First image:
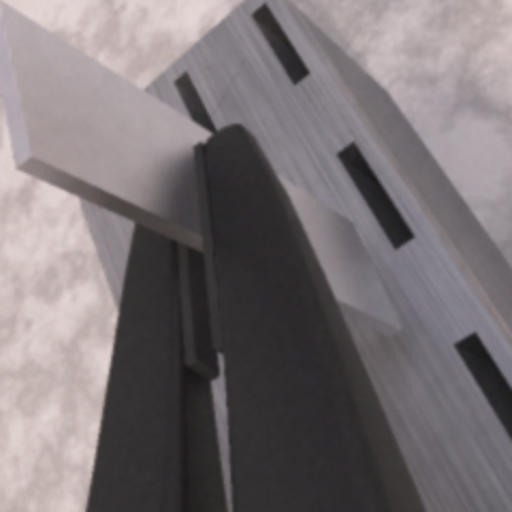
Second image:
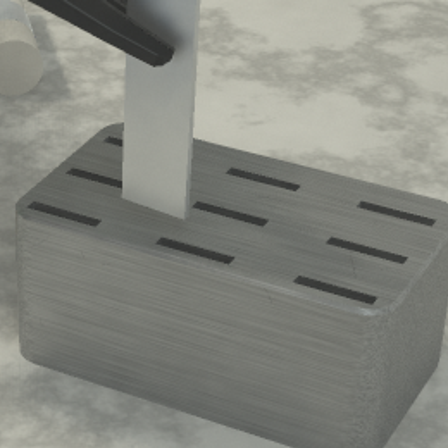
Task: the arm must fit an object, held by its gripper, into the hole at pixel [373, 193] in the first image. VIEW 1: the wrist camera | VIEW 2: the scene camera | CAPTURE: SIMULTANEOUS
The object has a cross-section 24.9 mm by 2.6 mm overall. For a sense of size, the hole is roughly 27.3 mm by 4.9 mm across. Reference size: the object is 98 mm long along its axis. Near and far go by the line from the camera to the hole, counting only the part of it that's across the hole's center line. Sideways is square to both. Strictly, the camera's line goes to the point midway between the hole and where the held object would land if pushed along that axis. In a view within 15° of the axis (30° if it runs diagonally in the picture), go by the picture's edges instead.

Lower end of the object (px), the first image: (371, 277)
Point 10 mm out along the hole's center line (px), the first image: (353, 179)
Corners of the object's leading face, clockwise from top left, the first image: (343, 229), (353, 222), (403, 330), (391, 336)
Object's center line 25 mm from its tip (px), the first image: (311, 244)
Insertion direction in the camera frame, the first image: [0.64, 0.30, 0.71]
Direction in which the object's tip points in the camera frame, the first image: [0.64, 0.31, 0.70]
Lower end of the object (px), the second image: (154, 207)
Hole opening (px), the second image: (194, 250)
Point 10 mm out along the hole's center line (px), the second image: (195, 224)
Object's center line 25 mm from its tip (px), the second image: (157, 141)
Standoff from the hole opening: 0.0071 m
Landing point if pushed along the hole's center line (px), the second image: (154, 226)
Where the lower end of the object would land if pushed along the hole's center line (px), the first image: (386, 285)

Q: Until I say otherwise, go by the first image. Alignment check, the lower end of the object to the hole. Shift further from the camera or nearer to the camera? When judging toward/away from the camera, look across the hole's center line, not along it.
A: Further

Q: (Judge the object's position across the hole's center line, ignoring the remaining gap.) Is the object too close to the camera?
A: Yes.

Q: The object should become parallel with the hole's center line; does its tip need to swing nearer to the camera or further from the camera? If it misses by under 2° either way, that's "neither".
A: neither

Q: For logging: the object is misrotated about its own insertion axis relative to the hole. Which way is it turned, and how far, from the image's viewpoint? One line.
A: clockwise 5 degrees

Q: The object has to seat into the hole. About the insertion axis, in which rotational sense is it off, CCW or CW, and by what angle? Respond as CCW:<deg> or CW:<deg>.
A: CW:5
